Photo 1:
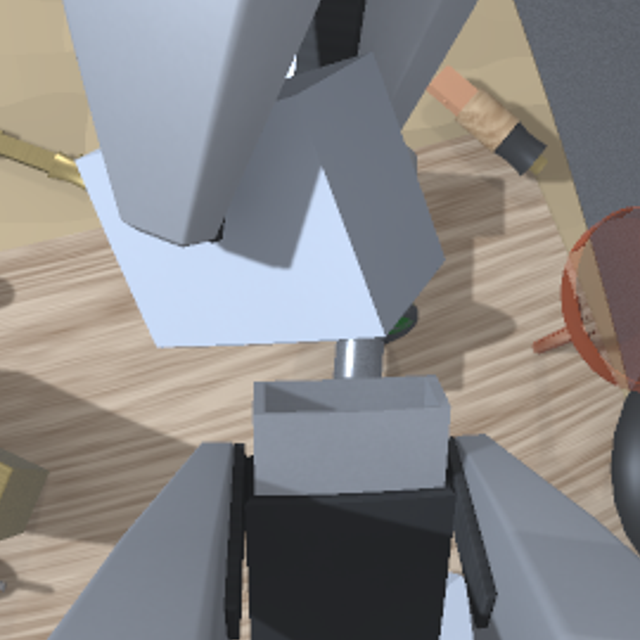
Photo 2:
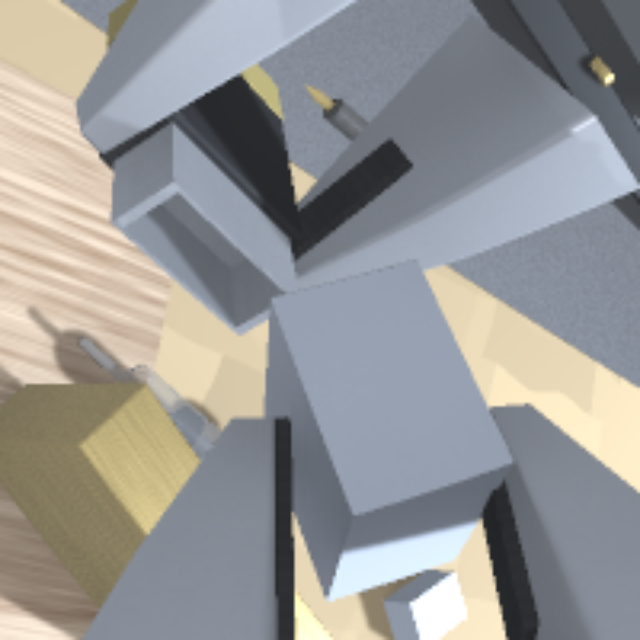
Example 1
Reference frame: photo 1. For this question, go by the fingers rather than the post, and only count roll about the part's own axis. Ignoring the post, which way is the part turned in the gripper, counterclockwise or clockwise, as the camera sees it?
It's turned clockwise in the gripper.

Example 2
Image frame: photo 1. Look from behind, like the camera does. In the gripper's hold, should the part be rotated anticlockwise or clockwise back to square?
It should be rotated anticlockwise by 4 degrees.

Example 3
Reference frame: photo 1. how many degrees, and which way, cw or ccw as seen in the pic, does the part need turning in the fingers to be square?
4° ccw

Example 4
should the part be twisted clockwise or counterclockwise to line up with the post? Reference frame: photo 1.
counterclockwise

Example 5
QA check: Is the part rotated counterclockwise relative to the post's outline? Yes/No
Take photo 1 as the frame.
No

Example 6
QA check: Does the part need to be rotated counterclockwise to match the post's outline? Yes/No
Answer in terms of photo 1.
Yes

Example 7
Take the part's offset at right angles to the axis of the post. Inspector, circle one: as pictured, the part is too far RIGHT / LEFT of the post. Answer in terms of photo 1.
Left

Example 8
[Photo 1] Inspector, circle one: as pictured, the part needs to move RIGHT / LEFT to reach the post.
Right

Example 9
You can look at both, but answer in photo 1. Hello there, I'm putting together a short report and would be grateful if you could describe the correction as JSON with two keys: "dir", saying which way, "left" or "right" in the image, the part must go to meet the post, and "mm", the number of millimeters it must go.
{"dir": "right", "mm": 6.4}

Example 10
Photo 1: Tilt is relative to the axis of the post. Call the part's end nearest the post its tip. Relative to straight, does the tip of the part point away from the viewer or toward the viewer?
away

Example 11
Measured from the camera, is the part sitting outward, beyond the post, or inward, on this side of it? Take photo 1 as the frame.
Inward

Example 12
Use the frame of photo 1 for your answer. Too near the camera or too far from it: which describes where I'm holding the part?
Too near the camera.

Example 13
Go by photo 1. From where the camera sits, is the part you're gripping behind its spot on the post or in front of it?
In front

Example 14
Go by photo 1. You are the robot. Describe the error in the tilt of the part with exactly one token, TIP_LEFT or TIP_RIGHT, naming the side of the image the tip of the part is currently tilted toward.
TIP_RIGHT
